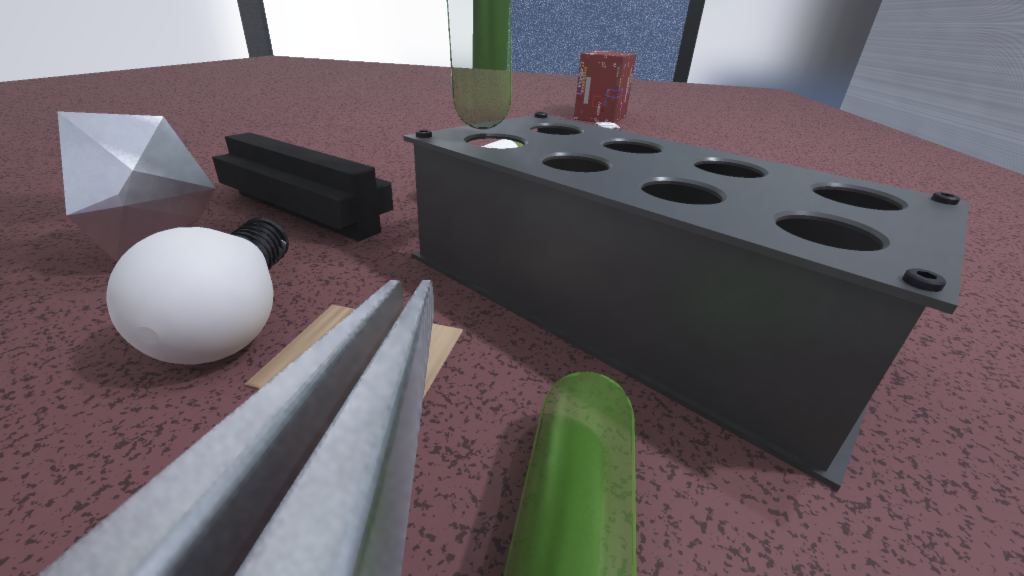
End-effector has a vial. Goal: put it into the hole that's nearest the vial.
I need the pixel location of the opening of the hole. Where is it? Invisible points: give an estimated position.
x=495, y=140

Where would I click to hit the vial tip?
x=483, y=128

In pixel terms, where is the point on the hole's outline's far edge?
x=495, y=133

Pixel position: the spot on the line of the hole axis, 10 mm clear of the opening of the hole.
x=496, y=112

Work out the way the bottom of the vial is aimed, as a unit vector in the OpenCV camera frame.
[0.01, 0.84, 0.54]

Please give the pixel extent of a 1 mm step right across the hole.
2.6

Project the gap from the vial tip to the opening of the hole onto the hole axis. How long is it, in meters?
0.003 m

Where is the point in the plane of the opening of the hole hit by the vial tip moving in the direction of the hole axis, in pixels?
x=483, y=137

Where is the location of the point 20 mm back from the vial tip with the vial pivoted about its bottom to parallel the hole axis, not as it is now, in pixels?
x=484, y=71

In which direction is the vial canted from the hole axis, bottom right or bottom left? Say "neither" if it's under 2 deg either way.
right

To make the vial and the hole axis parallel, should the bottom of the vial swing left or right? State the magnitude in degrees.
3.1 deg left

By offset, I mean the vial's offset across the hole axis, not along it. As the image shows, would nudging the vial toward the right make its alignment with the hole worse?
No

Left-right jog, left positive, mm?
-5 mm

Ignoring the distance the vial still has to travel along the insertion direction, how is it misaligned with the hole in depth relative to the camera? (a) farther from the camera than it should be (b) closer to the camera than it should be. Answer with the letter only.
a

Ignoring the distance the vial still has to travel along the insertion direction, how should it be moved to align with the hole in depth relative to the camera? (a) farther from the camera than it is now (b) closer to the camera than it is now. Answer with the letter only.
b

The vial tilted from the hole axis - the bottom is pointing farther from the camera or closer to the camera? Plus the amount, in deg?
1.9 deg farther

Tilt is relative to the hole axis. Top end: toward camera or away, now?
toward

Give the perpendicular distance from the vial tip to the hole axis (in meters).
0.007
